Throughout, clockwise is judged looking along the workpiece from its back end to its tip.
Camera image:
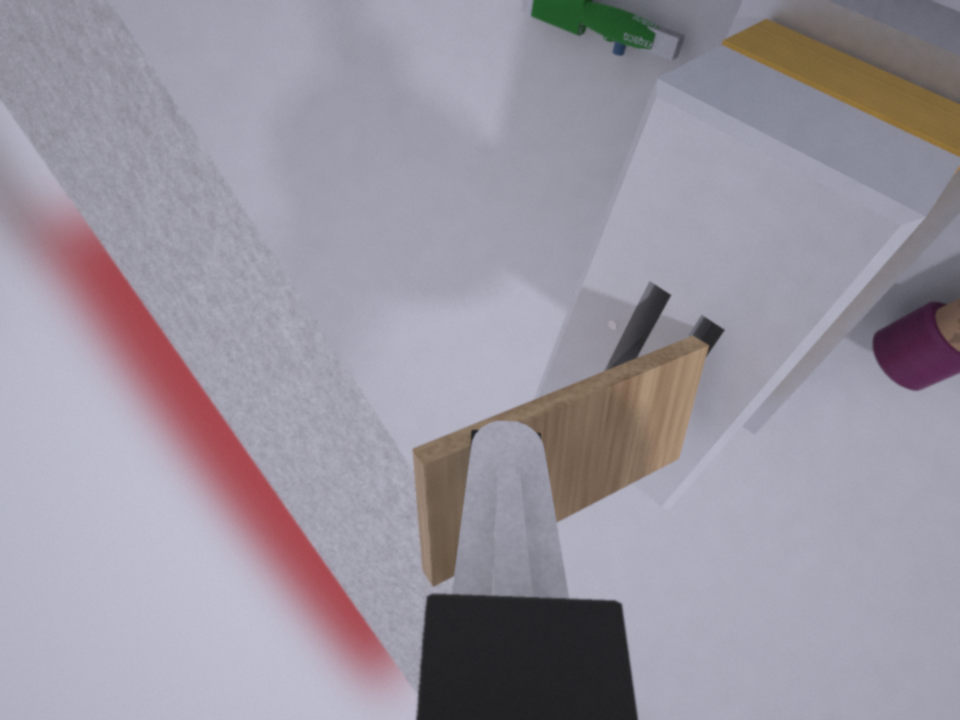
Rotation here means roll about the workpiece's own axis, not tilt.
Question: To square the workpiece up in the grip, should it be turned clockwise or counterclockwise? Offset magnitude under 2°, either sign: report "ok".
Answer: clockwise
